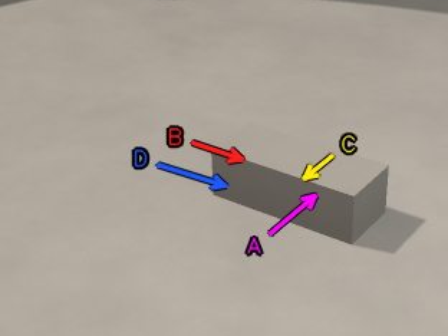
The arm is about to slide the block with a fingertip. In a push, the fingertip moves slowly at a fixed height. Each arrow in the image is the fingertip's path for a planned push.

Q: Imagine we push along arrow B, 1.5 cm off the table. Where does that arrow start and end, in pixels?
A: From [193, 142] to [241, 159]

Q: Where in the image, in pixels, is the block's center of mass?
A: [298, 180]

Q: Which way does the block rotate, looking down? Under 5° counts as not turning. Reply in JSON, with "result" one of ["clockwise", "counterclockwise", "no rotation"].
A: {"result": "no rotation"}
